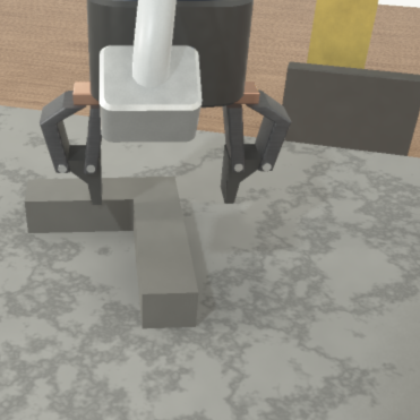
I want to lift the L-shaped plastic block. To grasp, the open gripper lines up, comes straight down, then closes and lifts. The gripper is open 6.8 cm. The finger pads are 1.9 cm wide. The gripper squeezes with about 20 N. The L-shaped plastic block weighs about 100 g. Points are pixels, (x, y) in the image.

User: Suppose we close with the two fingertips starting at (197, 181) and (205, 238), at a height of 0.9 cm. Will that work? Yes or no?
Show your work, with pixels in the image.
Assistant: Way in: clear.
Between the pads: nothing. They close 0.4 cm to the side of it.
Answer: No
